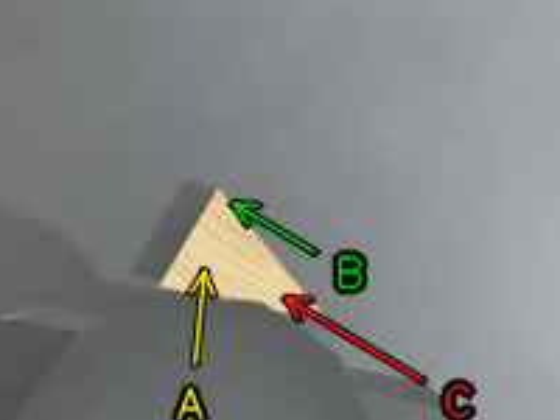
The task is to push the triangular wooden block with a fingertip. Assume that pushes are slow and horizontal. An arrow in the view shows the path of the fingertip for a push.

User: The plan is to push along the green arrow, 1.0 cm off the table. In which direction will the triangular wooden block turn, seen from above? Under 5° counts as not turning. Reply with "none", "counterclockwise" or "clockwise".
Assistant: counterclockwise
